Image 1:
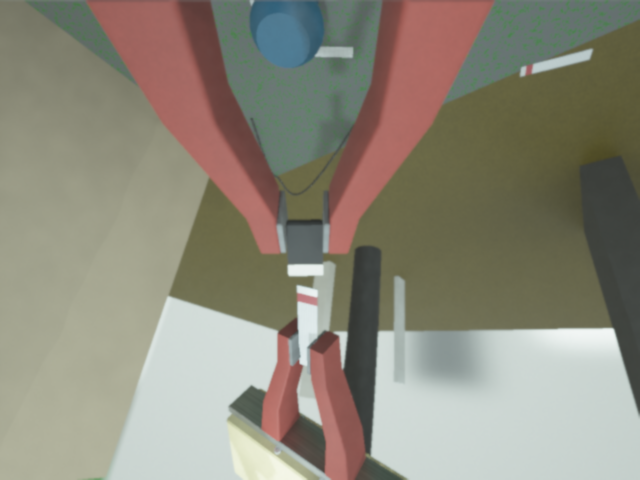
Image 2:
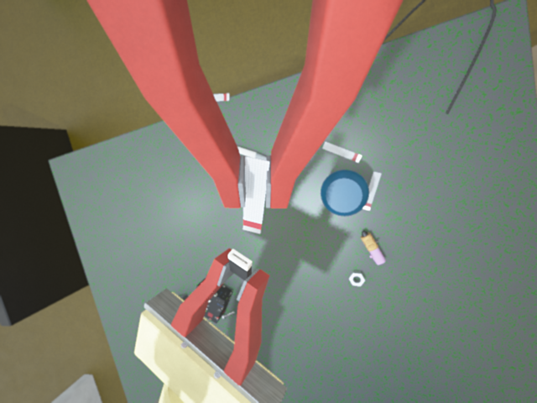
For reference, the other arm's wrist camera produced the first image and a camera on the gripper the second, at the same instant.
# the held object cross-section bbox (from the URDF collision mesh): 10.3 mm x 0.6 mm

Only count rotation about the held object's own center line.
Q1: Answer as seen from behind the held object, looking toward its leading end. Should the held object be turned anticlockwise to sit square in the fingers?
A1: Yes

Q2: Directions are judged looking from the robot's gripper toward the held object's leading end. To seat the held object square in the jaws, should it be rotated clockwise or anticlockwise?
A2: Anticlockwise

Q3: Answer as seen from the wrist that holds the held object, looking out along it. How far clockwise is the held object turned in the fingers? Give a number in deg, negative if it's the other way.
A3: 14
